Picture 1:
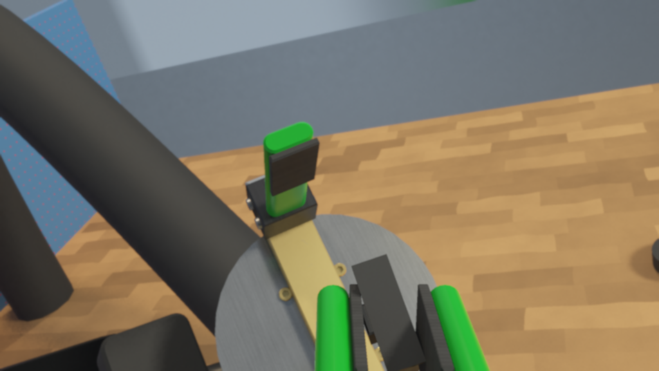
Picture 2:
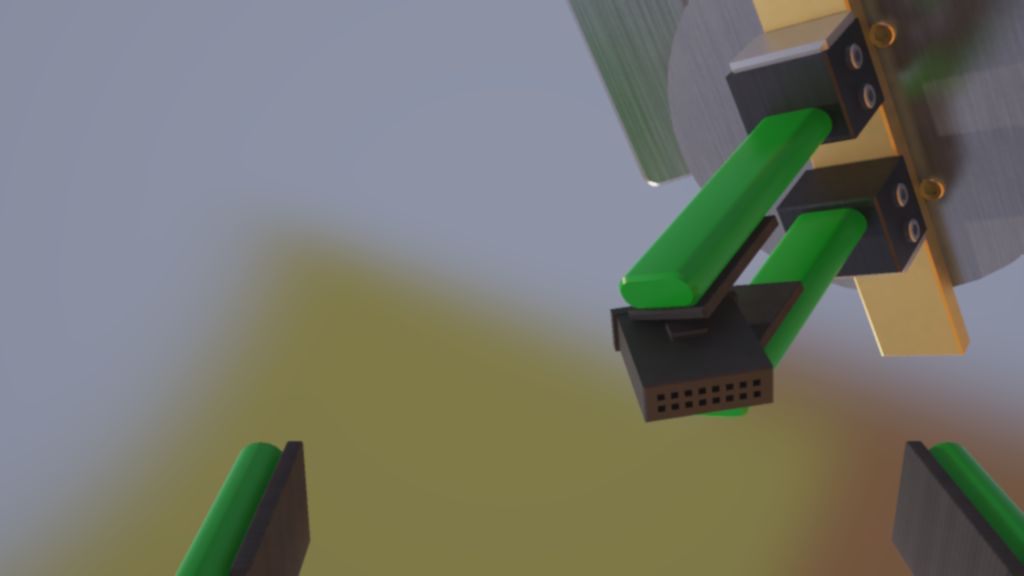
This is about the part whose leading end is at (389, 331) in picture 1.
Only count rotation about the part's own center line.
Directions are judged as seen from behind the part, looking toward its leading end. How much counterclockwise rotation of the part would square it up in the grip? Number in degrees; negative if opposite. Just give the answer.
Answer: -18
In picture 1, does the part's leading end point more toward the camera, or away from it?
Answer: Away
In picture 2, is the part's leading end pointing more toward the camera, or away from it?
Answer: Toward
